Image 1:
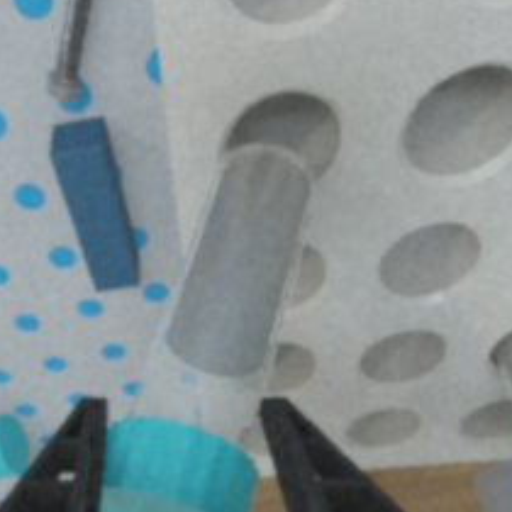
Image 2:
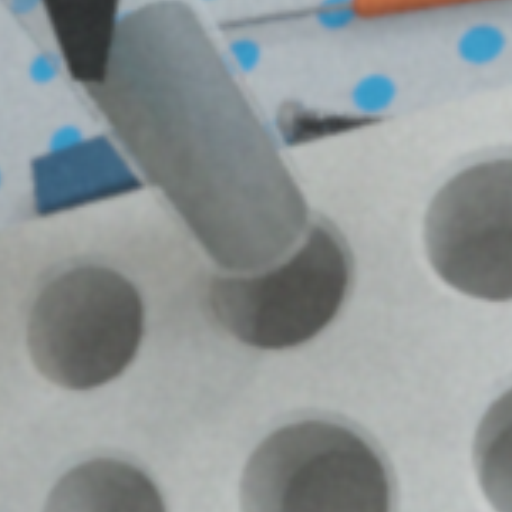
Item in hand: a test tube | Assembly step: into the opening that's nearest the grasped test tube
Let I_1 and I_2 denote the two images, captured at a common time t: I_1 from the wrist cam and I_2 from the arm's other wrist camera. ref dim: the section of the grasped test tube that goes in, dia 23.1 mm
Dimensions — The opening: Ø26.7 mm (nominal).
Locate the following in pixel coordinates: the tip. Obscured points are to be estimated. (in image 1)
x=266, y=182

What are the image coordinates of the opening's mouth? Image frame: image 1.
x=283, y=153

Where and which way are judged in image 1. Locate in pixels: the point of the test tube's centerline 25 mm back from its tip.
x=239, y=270

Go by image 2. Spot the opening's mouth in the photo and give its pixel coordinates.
x=273, y=278

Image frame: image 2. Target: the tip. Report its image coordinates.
x=260, y=230

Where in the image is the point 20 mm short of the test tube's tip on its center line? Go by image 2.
x=210, y=157

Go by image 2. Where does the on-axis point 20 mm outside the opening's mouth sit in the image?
x=245, y=240

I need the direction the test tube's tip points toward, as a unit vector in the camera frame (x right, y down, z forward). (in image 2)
[0.51, 0.54, 0.67]

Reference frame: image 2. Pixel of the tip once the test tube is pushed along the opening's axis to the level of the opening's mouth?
x=275, y=252

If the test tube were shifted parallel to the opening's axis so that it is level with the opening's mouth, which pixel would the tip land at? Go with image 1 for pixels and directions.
x=261, y=151

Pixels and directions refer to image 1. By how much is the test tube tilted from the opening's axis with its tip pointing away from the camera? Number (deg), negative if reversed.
-4

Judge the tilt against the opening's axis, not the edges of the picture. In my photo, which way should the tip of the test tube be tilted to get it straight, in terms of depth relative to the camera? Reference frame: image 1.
Away from the camera

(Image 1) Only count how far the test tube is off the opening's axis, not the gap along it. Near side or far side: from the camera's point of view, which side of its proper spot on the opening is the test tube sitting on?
Near side

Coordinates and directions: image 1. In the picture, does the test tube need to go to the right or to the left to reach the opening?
It needs to go to the right.

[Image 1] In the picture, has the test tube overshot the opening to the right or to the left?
It has overshot to the left.

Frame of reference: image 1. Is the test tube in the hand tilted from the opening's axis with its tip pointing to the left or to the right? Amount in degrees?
20° right

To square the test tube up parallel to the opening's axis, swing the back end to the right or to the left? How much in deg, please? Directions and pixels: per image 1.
20° right

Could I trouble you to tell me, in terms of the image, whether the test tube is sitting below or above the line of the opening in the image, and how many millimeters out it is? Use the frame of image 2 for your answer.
Above, 5.2 mm

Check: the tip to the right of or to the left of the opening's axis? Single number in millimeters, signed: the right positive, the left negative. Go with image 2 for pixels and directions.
0.5
